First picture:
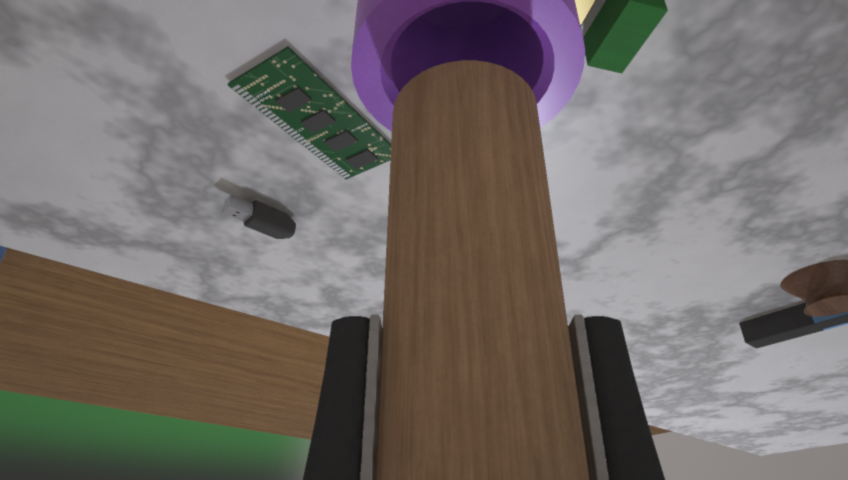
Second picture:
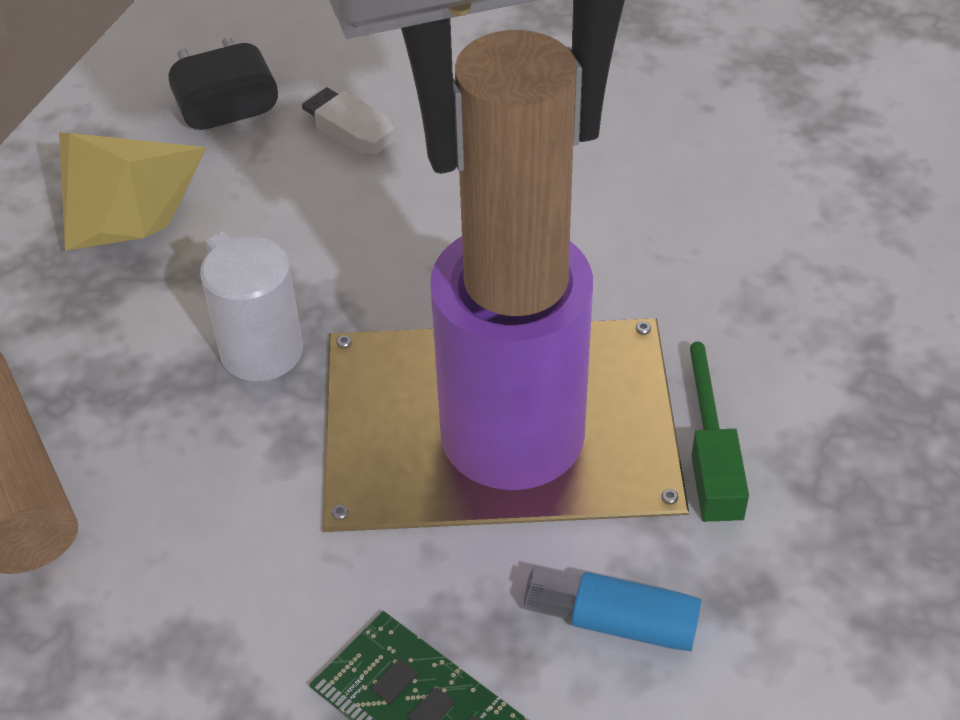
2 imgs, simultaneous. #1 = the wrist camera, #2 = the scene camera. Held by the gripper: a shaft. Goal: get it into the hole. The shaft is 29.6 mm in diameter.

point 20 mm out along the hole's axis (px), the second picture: (511, 230)
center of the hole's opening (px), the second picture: (511, 280)

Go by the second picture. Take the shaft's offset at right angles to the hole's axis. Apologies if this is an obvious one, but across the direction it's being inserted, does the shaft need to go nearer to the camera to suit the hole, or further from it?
further
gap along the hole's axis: 6.6 mm
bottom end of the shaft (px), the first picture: (464, 117)
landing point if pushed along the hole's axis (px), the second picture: (516, 293)
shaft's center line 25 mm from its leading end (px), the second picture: (515, 212)
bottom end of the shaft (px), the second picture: (516, 277)
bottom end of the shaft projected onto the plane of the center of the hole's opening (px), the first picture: (463, 94)

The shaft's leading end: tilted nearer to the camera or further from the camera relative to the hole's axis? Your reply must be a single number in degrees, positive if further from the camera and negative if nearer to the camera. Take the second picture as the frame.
0.0
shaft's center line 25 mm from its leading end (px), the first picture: (469, 218)
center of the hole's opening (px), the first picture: (466, 75)
